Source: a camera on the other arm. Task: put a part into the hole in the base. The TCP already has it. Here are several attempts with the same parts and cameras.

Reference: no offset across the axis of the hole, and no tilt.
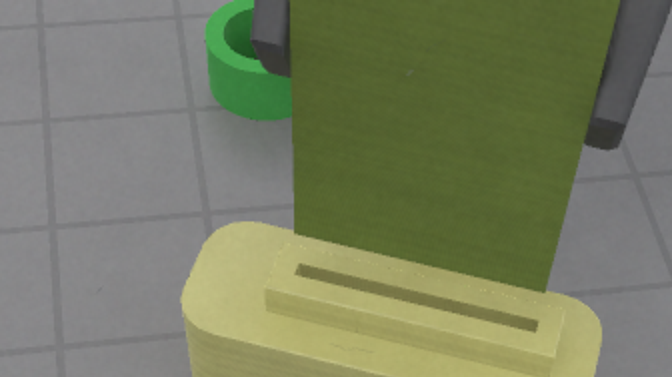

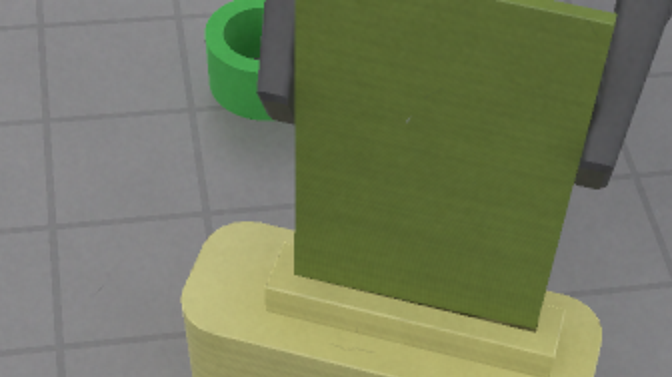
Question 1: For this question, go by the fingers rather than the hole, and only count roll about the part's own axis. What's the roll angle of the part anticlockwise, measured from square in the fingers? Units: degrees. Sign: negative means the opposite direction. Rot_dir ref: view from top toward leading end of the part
0
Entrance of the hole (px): (416, 297)

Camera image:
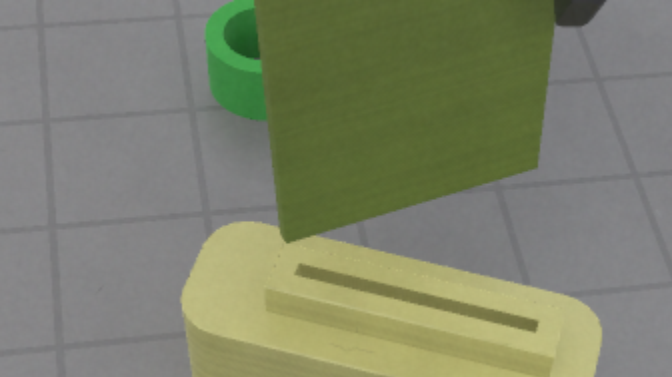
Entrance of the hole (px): (416, 297)

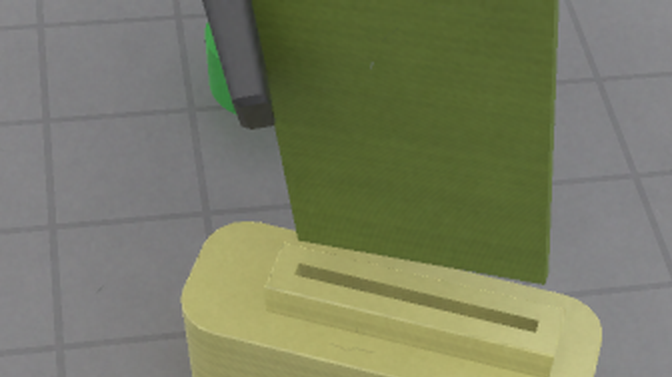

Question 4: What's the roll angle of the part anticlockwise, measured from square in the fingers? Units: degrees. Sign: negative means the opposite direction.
-26
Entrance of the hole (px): (416, 297)

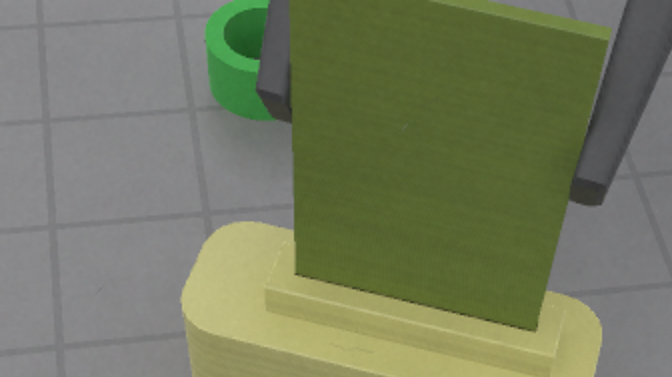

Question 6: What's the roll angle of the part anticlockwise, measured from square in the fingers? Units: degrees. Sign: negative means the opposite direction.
4
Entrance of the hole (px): (416, 297)

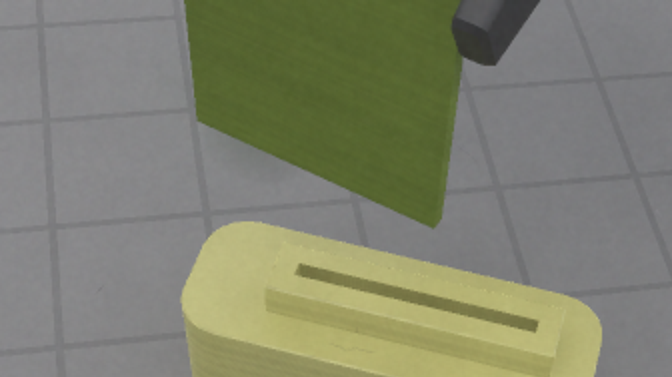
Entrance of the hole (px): (416, 297)

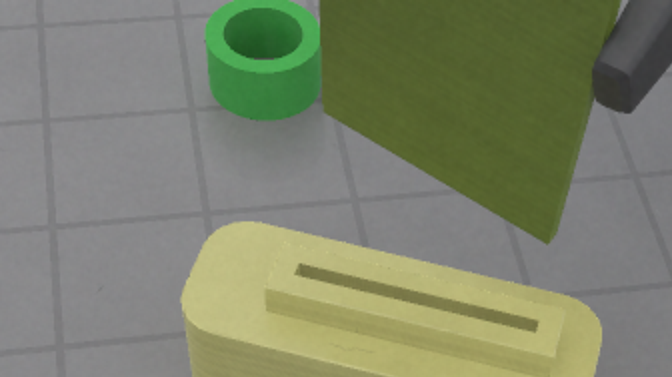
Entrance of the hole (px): (416, 297)

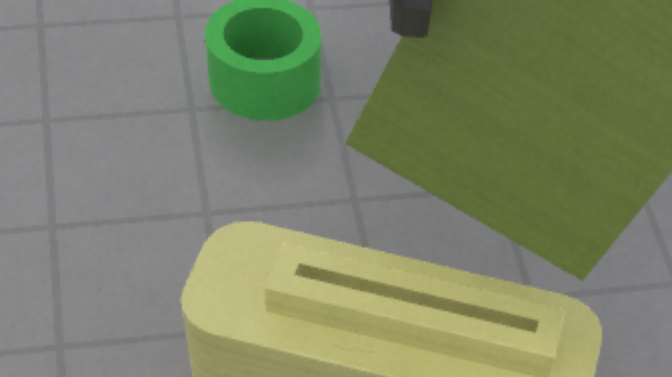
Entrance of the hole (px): (416, 297)
